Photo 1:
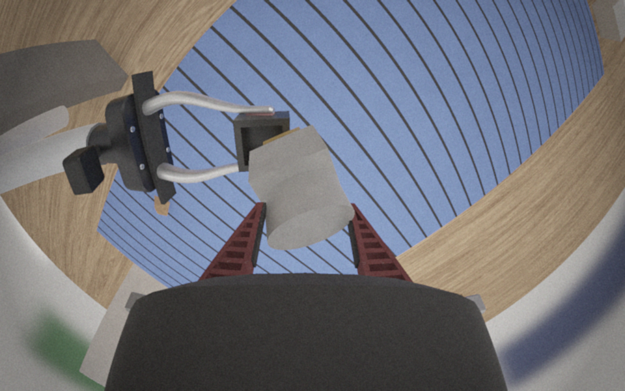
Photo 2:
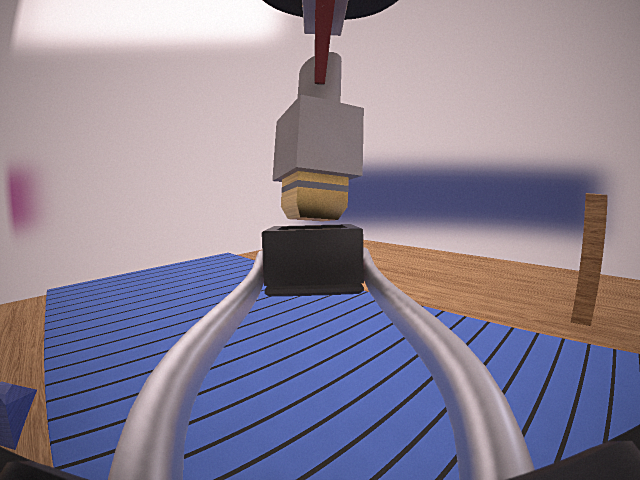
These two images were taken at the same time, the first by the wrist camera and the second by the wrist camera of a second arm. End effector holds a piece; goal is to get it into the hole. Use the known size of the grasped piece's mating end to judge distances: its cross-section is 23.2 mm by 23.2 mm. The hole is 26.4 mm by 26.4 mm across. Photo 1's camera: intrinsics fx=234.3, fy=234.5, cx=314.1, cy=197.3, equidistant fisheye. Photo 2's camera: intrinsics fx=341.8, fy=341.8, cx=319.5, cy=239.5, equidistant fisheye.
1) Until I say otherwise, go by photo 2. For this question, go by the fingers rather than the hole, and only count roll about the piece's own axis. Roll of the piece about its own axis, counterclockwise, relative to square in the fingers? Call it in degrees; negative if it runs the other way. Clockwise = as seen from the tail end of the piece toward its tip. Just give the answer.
+21
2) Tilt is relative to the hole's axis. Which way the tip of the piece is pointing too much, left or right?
It points too much to the left.
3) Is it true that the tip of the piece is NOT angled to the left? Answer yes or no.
no
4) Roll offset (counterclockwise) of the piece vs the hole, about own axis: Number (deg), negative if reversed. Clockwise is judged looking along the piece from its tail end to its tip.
+21
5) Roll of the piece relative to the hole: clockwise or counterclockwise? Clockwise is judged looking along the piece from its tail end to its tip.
Counterclockwise
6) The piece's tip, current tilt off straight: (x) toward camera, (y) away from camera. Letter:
x
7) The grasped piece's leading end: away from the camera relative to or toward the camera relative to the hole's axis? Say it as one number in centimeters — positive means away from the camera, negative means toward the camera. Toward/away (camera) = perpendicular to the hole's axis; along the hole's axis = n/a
+1.58
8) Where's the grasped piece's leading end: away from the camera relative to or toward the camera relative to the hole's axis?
Away
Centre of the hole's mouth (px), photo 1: [262, 146]
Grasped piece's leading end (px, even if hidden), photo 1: [287, 146]
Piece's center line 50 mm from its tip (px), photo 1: [299, 190]
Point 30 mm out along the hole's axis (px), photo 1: [258, 165]
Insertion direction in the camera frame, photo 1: [-0.12, -0.53, 0.84]
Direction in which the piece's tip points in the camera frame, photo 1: [-0.21, -0.59, 0.78]
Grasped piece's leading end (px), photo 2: [312, 219]
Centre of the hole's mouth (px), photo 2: [312, 227]
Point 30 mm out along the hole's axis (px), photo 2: [310, 152]
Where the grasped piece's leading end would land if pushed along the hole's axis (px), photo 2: [312, 225]
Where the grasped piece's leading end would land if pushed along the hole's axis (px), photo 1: [287, 145]
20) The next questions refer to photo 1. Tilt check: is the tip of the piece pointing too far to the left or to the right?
left
